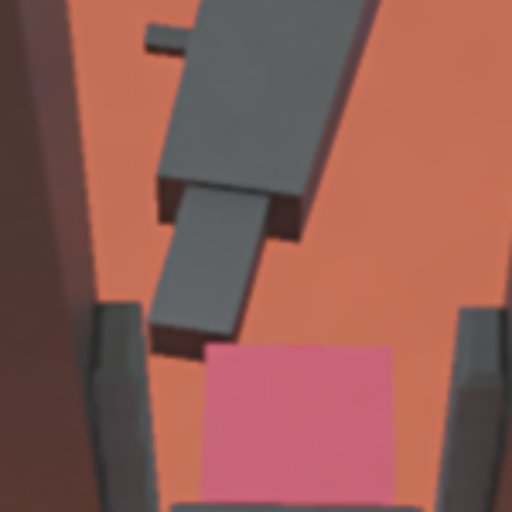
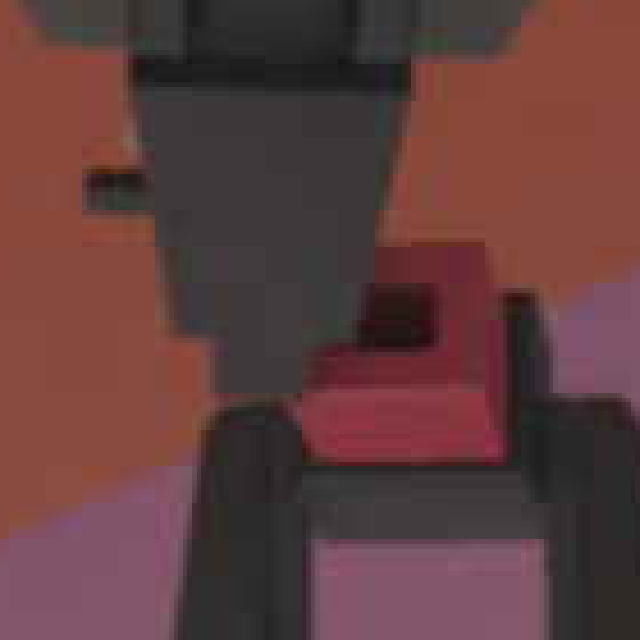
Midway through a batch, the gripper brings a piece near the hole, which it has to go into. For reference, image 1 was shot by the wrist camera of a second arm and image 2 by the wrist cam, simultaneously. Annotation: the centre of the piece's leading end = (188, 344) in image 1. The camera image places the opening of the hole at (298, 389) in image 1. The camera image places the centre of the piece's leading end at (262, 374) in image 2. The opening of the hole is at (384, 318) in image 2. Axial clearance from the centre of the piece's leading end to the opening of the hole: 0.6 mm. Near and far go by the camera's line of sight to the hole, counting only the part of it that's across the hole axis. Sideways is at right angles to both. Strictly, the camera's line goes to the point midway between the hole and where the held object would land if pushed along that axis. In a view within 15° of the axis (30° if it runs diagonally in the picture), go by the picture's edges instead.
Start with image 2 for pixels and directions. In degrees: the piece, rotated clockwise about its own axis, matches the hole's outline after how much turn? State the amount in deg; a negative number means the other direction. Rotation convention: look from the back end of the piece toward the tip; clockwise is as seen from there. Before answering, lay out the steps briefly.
Across its tip, its midline runs from (214, 372) to (309, 375)
Matched to the hole, that would run from (214, 372) to (309, 375)
So it's rolled about 0°
So: 0
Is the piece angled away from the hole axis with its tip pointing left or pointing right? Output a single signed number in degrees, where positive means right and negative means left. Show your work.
Tip at (262, 374)
30 mm back along its center line: (268, 148)
If it were straight, that would be at (146, 163)
The difference has a component of 116.4 px right
At about 23.58 px/mm, that's 116.4 / 23.58 = 4.9 mm
Its back end leans asin(4.9 / 30) = 9° that way, so its tip points left
So: -9
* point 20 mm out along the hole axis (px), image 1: (303, 137)
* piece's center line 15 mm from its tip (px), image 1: (243, 159)
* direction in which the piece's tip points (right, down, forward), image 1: [-0.20, 0.78, -0.59]
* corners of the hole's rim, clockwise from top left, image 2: (331, 286), (437, 283), (437, 350), (330, 353)
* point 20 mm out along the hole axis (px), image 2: (325, 179)
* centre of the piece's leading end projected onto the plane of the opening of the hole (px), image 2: (263, 377)
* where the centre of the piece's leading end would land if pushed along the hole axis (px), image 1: (188, 352)
